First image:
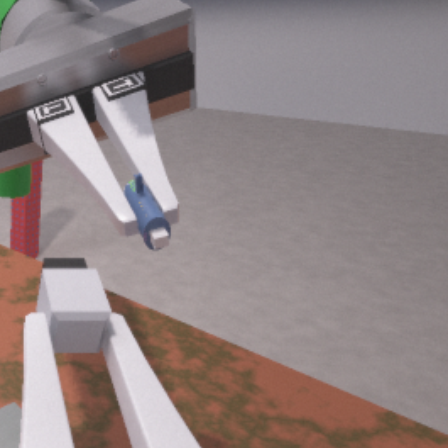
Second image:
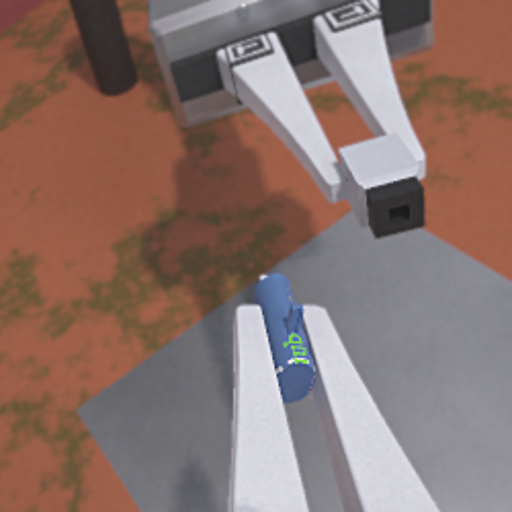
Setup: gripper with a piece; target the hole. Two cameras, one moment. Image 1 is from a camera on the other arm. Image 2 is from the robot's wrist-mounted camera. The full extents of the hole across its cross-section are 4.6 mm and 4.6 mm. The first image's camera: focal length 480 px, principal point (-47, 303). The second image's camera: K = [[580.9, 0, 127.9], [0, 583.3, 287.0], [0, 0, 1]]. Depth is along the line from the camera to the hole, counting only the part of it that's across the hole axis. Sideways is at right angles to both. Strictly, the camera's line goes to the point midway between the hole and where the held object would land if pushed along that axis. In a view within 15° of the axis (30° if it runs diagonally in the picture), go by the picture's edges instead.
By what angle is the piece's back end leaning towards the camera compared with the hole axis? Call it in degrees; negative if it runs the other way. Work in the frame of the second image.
0
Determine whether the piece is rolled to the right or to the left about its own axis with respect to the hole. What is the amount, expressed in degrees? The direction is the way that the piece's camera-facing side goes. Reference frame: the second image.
Unclear from this view: probably between 2° right and 34° right. I'd look again from closer, or from another side.
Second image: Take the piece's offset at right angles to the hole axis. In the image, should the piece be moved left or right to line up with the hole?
Right
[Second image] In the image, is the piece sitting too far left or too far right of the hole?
Left
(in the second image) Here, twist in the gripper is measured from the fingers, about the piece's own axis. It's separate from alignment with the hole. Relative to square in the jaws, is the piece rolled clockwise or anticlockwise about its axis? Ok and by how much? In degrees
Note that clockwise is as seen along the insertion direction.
Unclear from this view: somewhere between 10° clockwise and 22° anticlockwise. I'd look again from closer, or from another side.
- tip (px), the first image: (161, 242)
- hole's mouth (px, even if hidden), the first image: (61, 274)
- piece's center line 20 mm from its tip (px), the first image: (142, 208)
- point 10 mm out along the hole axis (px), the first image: (55, 253)
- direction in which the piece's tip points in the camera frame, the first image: [0.00, 0.66, -0.75]
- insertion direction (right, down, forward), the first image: [0.00, 0.66, -0.75]
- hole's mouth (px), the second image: (399, 214)
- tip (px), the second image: (268, 282)
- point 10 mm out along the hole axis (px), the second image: (413, 239)
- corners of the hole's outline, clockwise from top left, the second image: (388, 209), (408, 204), (409, 219), (389, 224)
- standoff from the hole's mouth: 13.9 mm
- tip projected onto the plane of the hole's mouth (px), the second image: (259, 245)
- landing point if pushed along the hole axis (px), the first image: (177, 270)
